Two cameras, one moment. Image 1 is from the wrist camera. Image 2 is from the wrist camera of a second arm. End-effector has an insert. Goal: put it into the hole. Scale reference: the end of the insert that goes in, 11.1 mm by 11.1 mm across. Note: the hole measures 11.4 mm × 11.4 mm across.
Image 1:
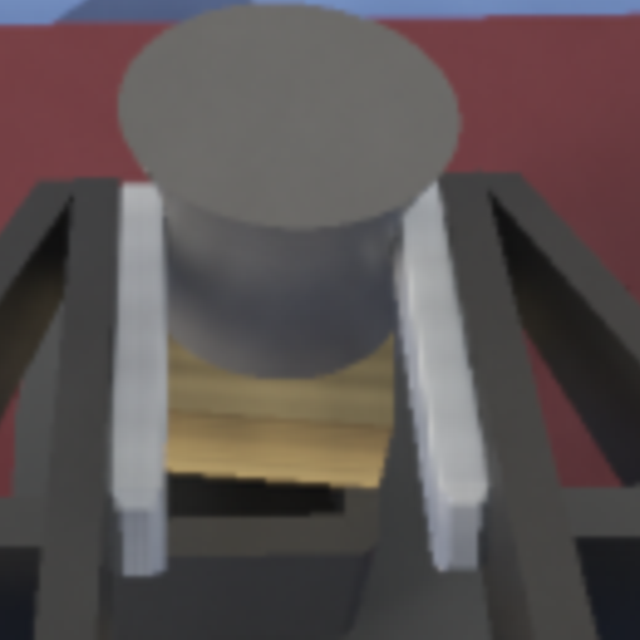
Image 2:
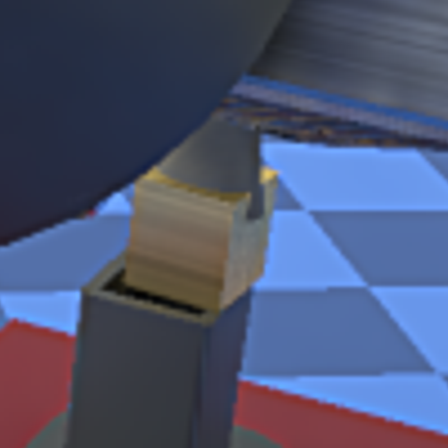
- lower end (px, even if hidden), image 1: (270, 362)
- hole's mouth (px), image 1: (227, 393)
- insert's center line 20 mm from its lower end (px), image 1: (279, 233)
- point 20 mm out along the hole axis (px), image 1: (229, 263)
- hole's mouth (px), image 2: (168, 283)
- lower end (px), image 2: (193, 282)
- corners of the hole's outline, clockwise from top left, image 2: (98, 289), (138, 252), (237, 278), (201, 316)
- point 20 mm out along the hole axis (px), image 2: (192, 102)
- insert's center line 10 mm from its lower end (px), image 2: (205, 194)
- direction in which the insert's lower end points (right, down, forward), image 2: [-0.08, 0.85, 0.52]
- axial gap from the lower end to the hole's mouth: 0 mm
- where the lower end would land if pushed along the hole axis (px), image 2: (193, 284)
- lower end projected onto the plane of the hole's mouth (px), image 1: (270, 364)
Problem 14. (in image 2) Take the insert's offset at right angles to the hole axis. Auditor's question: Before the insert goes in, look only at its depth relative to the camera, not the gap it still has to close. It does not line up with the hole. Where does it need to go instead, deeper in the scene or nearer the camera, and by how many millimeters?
Nearer the camera, 1 mm
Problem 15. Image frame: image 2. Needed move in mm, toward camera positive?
1 mm
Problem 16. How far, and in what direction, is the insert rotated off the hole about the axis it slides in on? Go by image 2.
5 degrees clockwise
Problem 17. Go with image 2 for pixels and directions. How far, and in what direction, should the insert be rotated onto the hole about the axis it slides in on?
5 degrees counterclockwise
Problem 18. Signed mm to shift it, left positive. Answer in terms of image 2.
3 mm
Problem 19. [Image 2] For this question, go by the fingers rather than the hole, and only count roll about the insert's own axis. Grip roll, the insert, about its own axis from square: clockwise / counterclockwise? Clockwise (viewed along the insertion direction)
clockwise
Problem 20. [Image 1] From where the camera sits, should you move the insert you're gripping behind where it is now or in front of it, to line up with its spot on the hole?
In front
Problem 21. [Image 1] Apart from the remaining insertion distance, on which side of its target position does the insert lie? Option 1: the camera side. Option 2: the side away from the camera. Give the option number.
2
